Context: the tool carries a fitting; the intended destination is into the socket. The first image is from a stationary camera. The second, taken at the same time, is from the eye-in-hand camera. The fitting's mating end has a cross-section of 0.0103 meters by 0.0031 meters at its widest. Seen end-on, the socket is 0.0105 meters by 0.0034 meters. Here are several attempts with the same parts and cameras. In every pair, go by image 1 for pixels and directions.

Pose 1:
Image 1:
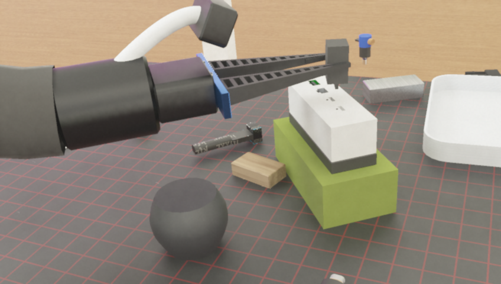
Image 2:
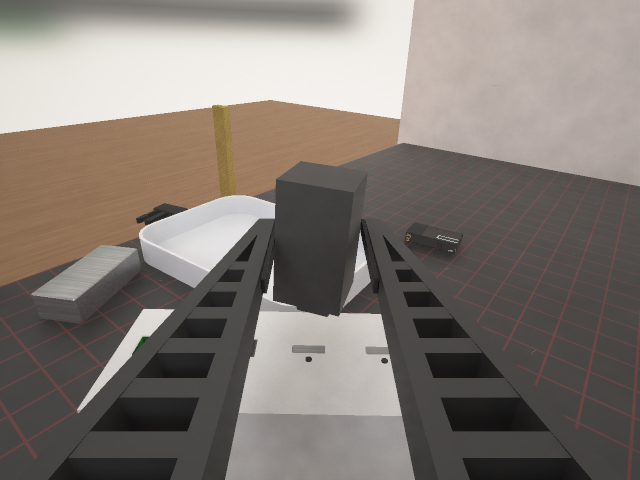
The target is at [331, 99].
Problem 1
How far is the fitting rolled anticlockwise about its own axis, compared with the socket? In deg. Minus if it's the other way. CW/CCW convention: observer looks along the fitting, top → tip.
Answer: -16

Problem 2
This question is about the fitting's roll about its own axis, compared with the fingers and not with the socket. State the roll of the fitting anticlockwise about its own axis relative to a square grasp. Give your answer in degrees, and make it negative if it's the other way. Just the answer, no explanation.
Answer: -16
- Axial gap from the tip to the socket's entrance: 11.8 mm

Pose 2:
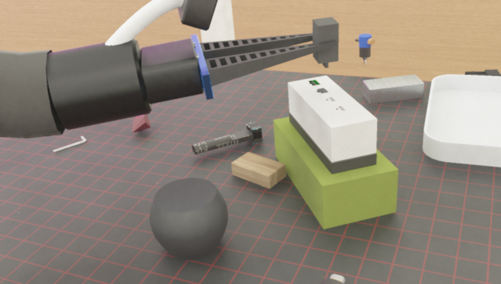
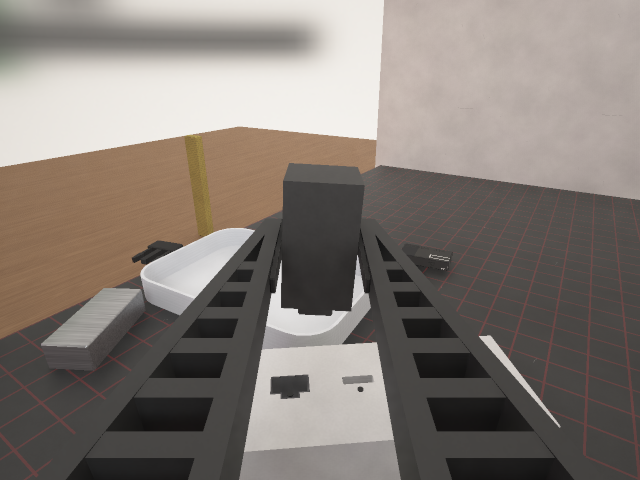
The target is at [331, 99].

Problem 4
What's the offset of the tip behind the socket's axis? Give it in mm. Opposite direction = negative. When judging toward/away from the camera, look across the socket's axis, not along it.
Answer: 13.1

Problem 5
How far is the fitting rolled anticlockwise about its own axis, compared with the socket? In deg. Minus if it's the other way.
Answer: -5

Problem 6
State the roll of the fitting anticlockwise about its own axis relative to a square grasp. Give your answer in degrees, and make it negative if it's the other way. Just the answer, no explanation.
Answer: 0
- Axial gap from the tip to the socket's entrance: 28.0 mm
